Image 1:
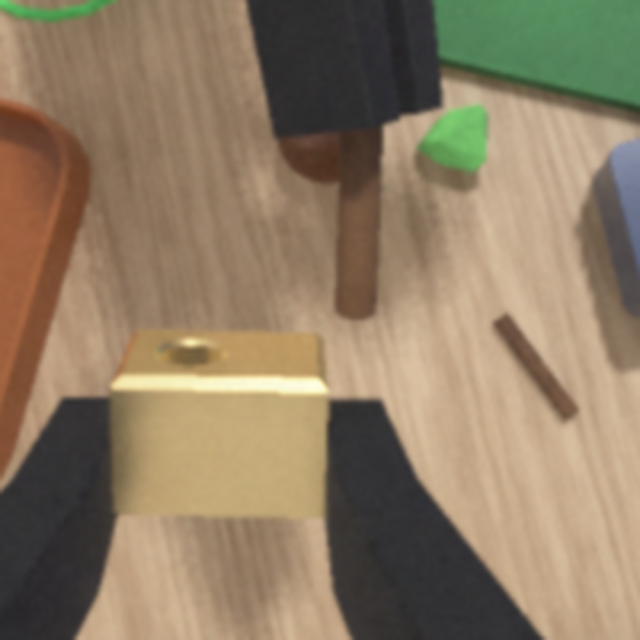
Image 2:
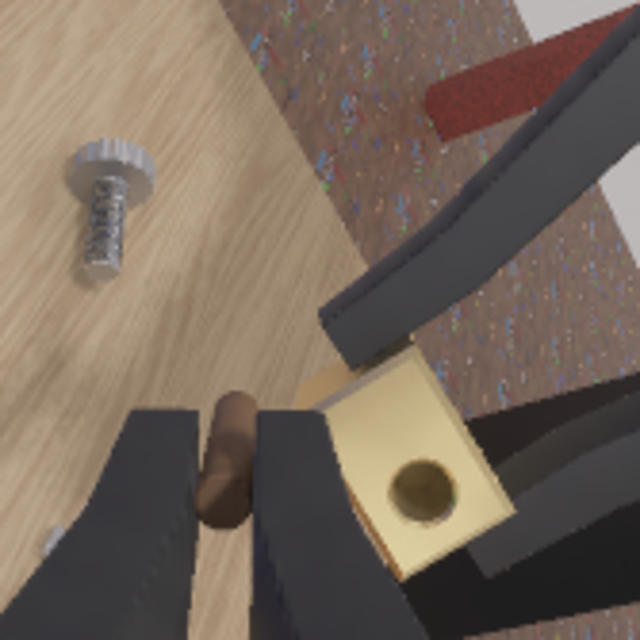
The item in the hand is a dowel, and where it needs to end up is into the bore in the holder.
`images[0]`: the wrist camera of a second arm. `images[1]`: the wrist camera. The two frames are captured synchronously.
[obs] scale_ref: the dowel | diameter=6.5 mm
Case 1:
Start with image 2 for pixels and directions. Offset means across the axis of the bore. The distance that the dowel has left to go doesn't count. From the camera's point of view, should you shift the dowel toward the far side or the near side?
The far side
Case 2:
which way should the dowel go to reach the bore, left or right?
right
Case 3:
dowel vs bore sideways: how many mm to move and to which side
24.8 mm, right
